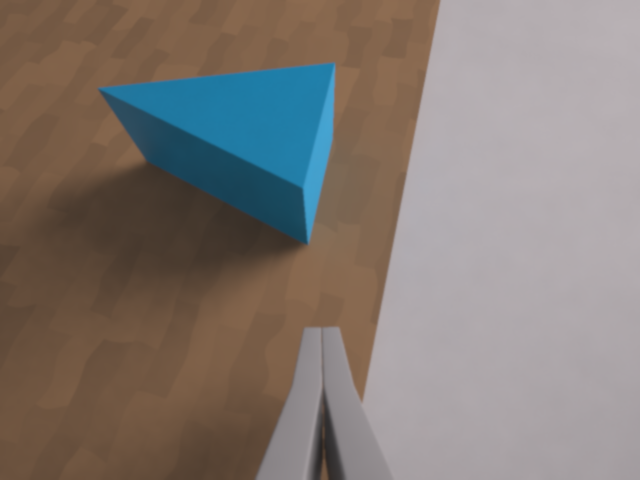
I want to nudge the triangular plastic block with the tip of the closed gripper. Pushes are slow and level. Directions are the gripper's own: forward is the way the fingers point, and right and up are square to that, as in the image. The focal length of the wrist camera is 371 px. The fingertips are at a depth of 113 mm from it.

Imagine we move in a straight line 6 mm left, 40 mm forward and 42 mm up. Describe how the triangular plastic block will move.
It slides, and turns counterclockwise by about 10° (seen from above).

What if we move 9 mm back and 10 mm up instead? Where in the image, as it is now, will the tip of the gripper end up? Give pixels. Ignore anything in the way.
(321, 348)
